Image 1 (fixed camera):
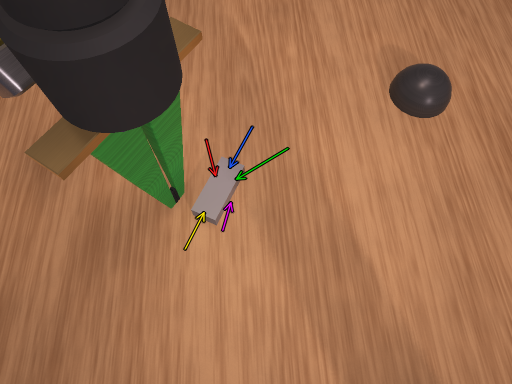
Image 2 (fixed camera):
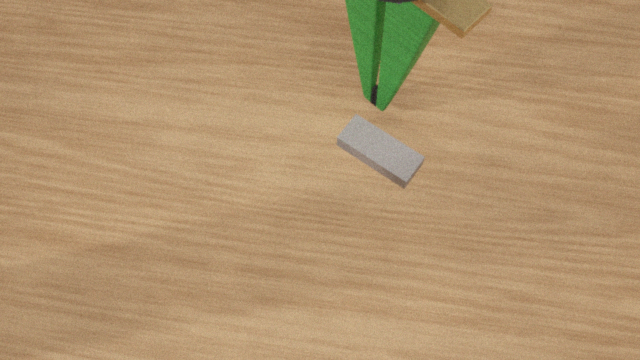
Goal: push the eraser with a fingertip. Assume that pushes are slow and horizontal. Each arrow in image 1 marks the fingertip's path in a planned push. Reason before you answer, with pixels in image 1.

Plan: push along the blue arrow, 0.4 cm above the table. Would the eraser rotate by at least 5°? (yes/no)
Center of mass: (219, 190)
Path: (252, 127) to (229, 167)
Looking along the push, its line passes 0.2 cm right of the center of mass.
That leaves almost no lever to turn it.
Answer: no
